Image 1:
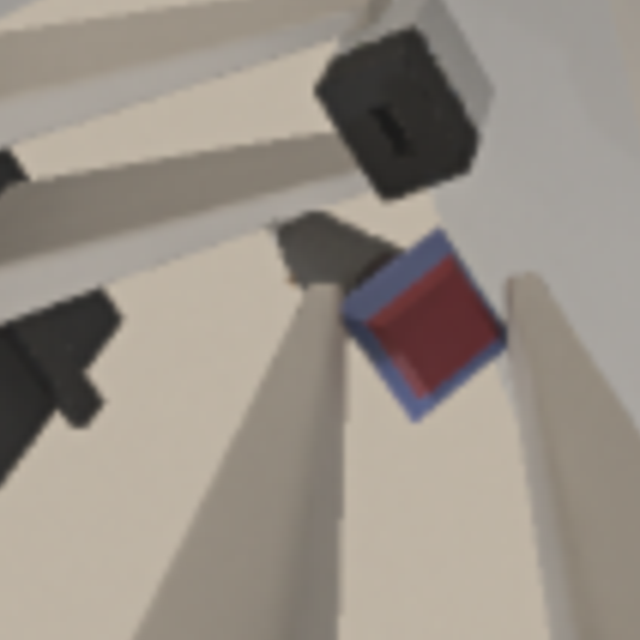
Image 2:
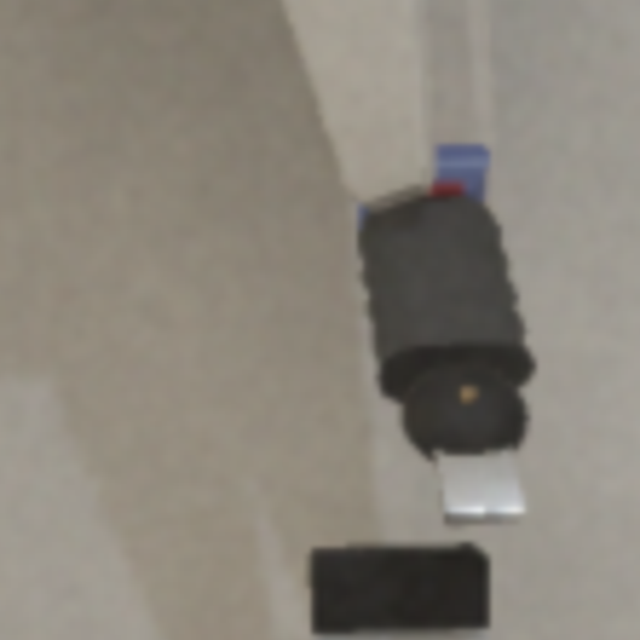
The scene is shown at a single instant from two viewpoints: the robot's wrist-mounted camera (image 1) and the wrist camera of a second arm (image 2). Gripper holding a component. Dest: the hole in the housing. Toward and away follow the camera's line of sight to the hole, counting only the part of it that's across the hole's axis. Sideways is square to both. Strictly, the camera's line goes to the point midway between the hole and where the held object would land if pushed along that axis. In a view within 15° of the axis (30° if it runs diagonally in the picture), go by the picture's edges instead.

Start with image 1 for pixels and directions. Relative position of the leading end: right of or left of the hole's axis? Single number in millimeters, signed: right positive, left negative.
-7.7
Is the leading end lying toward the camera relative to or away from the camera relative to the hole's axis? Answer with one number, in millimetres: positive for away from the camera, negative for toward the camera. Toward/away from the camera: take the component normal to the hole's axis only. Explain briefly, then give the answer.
Image 1: leading end at (284, 244), hole at (392, 131)
Image 2: leading end at (484, 518), hole at (396, 550)
Let g be the gap along the axis, d the offset away from image 1's camera, and s the offset to the right in image 1
s ≈ -7.7 mm
In image 1 it looks 20.9 mm out along the axis: 0.55 g + 0.84 d + 0.03 s = 20.9
In image 2 it looks 3.1 mm out along the axis: 1.0 g - 0.07 d + 0.06 s = 3.1
Solving: g = 5.1 mm, d = 21.8 mm
Answer: 21.8
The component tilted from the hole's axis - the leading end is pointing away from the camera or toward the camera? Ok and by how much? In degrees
36° away
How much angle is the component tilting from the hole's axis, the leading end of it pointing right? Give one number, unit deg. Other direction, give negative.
-22
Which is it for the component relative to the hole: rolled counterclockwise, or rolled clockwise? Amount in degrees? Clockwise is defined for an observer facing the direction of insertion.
Can't tell exactly from this view: probably between 2° clockwise and 27° counterclockwise. A closer look or another angle would help.
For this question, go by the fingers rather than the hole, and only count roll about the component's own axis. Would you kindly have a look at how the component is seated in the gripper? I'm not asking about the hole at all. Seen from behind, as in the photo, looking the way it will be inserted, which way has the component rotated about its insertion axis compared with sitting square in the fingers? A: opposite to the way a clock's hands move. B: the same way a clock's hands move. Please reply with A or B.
A
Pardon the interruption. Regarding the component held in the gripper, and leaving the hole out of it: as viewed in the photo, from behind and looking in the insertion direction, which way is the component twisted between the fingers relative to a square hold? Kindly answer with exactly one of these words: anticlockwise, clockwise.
anticlockwise
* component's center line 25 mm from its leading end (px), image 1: (343, 279)
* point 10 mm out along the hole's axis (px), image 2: (395, 466)
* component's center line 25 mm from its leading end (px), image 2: (450, 346)
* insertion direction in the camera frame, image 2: [0.02, 1.00, 0.09]
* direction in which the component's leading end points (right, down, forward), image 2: [0.13, 0.80, -0.58]
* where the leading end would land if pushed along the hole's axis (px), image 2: (485, 566)
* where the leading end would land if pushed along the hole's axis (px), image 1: (293, 225)
